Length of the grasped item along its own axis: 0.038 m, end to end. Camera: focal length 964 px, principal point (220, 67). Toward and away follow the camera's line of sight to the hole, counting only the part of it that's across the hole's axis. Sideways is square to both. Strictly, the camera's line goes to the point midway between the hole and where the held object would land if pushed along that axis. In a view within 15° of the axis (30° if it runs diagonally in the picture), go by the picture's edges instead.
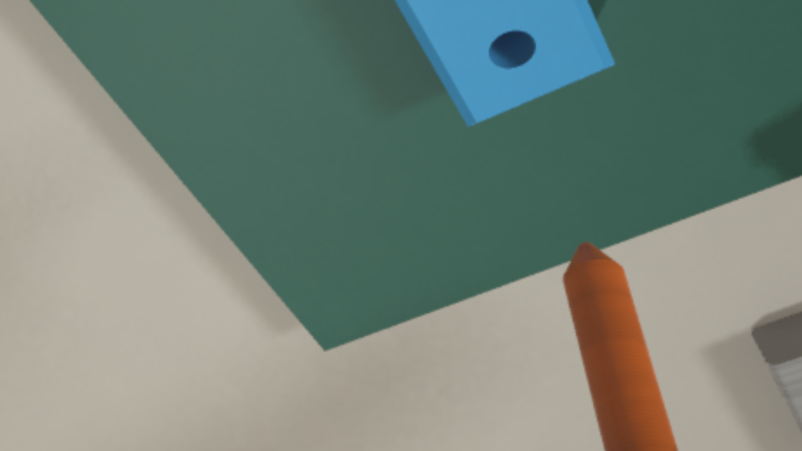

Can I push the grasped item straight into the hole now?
Not yet. Swing the grasped item's tail end 6° right and 7° towards the camera, pivoting on its tip. Shift the grasped item 1 mm right and 1 mm away from the camera. Then push it straight in.

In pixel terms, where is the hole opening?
(512, 49)

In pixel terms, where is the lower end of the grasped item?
(585, 246)

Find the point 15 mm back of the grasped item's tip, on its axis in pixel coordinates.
(615, 357)

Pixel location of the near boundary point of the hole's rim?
(505, 32)

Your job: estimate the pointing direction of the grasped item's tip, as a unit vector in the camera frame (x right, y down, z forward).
[0.04, -0.71, 0.70]

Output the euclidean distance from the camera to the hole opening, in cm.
16.3 cm

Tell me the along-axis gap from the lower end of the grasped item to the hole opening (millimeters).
43

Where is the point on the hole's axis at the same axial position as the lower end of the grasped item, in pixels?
(597, 248)

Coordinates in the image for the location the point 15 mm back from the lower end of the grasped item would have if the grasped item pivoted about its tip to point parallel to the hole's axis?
(626, 344)

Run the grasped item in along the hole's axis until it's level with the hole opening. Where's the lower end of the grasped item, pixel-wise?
(502, 47)
